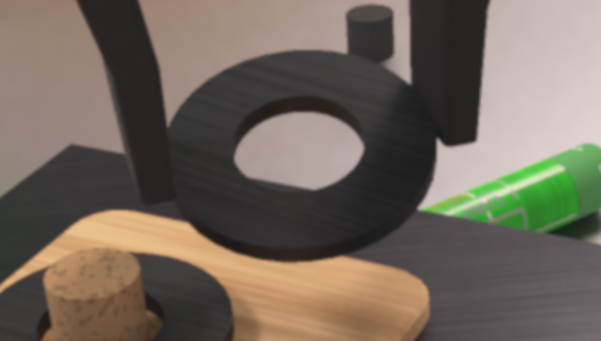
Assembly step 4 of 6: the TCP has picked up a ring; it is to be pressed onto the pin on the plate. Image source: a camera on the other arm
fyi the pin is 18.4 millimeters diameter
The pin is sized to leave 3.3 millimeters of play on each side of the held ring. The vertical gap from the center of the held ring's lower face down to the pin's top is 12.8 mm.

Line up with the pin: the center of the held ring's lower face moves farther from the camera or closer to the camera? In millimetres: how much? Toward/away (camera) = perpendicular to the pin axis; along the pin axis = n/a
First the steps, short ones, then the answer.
Leading end at (299, 158), pin at (91, 273)
Gap along the axis ≈ 12.8 mm
Pushed straight on, it lands at (303, 216)
Its miss has a component of 31.1 px farther from the camera
Scale that way ≈ 2.65 px/mm
Offset = 31.1 / 2.65 = 11.7 mm
Final answer: 11.7 mm closer
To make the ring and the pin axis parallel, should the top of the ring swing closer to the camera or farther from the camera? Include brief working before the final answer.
If it were straight, the ring would be seen about 62° from end-on
It's seen about 43° from end-on
Its top leans 62 - 43 = 19° closer to the camera, so its leading end points farther from the camera
Final answer: Farther
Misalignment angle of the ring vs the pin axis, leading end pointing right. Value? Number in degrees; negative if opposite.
2
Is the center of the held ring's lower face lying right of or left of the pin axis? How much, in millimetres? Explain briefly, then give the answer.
Leading end at (299, 158), pin at (91, 273)
Gap along the axis ≈ 12.8 mm
Pushed straight on, it lands at (303, 216)
Its miss has a component of 216.8 px right
Scale that way ≈ 5.17 px/mm
Offset = 216.8 / 5.17 = 41.9 mm
Final answer: 41.9 mm right
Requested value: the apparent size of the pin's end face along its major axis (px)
97
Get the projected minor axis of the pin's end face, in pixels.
50
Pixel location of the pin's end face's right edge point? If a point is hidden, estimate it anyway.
(139, 267)
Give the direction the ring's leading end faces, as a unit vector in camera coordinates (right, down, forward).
[0.13, 0.63, 0.77]
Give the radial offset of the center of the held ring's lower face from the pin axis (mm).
43.6
